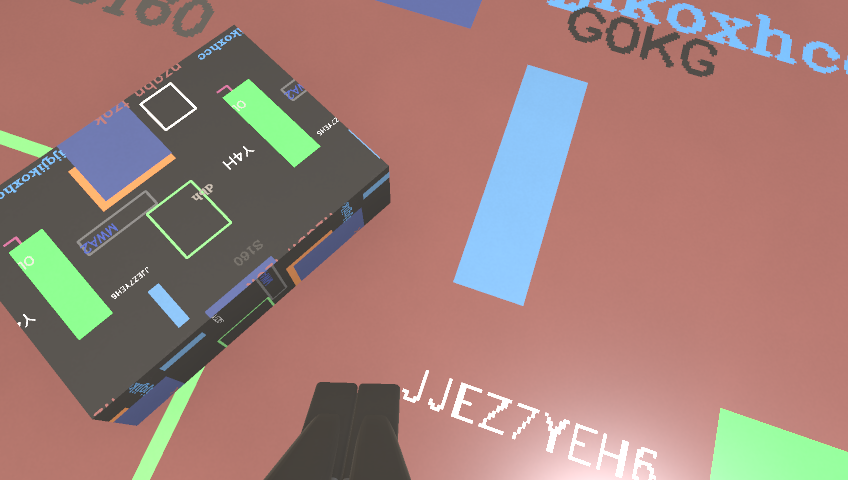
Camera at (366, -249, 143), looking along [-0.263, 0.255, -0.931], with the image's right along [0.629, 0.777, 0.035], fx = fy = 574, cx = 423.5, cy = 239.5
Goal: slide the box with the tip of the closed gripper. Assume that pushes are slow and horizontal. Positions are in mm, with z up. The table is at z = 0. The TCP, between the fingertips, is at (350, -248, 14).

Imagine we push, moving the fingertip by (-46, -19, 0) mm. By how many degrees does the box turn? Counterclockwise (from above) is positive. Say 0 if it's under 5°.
-22

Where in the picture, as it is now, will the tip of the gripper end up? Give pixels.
(169, 290)

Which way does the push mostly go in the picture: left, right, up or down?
left

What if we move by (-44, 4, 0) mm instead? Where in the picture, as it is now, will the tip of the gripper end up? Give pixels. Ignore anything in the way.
(259, 239)
